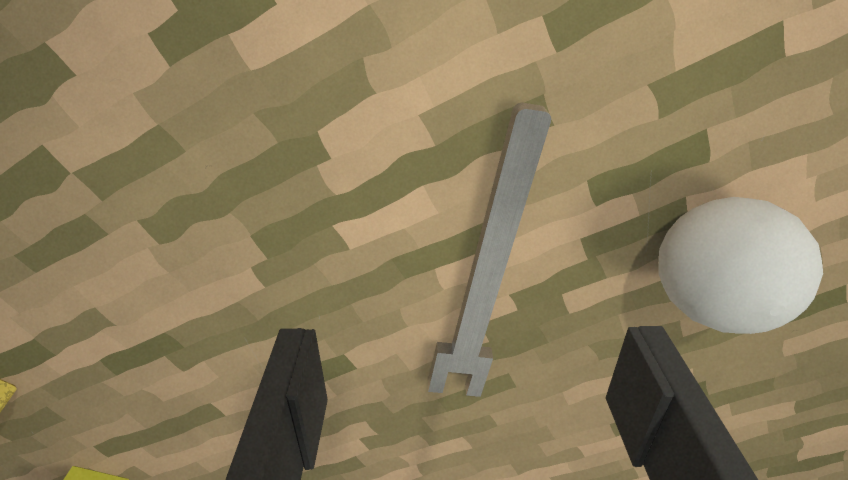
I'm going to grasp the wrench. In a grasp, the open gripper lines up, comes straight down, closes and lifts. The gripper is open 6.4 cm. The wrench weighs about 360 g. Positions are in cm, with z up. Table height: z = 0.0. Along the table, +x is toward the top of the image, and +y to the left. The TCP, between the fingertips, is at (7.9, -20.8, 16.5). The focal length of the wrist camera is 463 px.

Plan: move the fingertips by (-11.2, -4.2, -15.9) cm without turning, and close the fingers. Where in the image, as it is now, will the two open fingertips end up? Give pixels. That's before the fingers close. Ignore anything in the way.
(452, 293) and (553, 292)

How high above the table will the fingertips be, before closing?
0.6 cm

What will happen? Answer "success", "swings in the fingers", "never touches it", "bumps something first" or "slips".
success
